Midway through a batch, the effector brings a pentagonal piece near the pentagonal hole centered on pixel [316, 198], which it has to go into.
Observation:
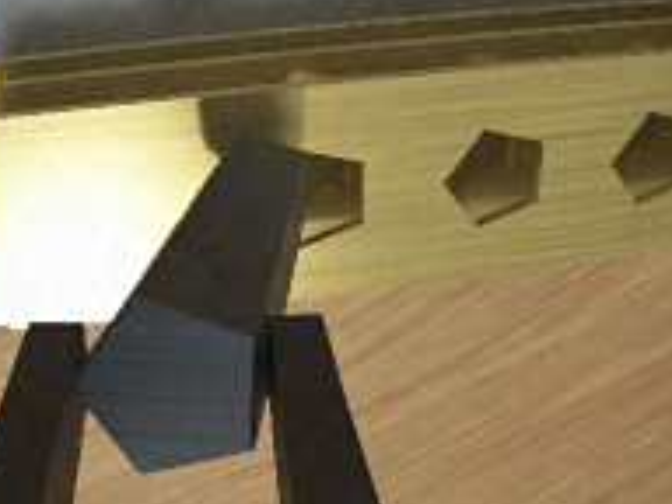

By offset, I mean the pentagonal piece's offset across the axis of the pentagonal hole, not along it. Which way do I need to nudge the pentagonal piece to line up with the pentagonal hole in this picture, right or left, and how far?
Right, 11.0 mm
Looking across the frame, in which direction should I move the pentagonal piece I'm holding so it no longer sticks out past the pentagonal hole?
To the right.
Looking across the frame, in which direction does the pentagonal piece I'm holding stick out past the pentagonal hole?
To the left.
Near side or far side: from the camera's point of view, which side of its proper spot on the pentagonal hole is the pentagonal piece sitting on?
Near side
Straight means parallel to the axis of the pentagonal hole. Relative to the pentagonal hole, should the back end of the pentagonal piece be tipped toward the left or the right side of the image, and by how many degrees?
Toward the right side, 8 degrees
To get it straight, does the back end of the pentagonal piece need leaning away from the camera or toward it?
Away from the camera
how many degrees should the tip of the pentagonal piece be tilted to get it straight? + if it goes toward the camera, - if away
+19°
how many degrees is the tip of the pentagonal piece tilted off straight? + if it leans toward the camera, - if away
-19°
